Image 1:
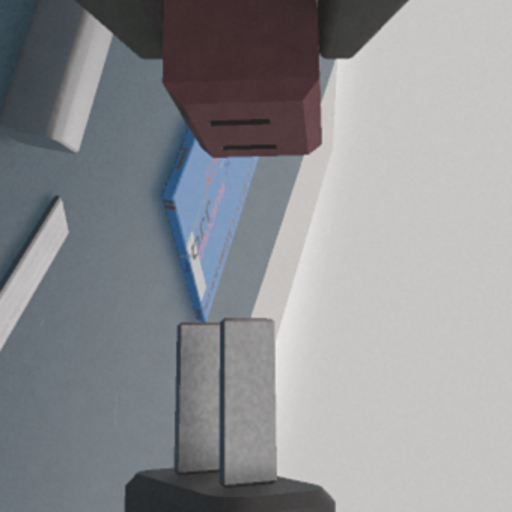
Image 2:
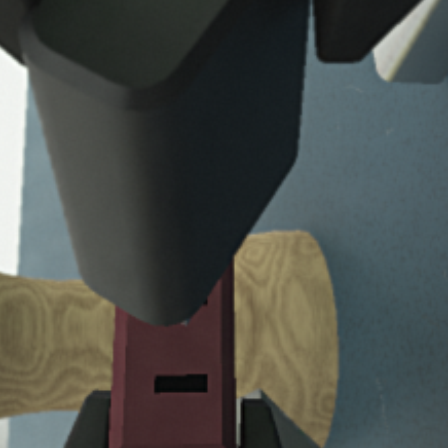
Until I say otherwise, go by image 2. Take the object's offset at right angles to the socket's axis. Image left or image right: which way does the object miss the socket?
Image right

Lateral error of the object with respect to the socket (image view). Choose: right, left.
Right

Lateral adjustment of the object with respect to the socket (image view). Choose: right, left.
Left

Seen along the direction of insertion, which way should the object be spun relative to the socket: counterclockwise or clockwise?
It should be spun counterclockwise.
